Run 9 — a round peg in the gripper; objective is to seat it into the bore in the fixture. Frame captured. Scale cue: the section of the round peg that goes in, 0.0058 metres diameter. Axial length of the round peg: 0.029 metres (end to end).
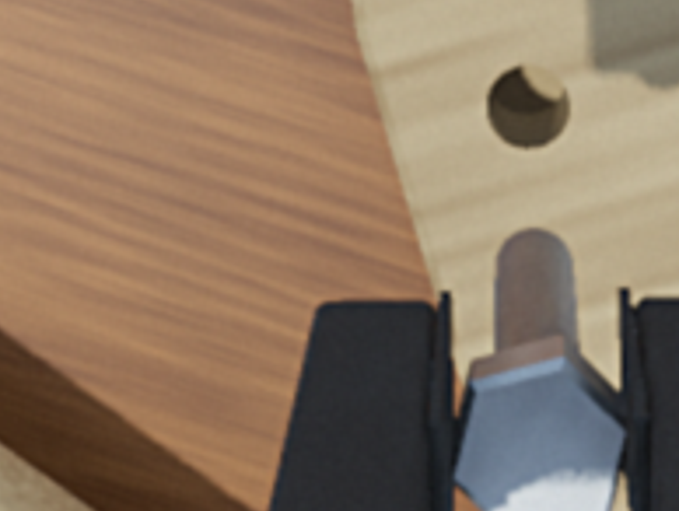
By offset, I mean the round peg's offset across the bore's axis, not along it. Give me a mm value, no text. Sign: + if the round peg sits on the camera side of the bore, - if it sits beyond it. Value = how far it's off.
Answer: -0.7
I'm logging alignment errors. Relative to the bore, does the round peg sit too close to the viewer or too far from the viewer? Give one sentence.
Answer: It sits too far from the viewer.
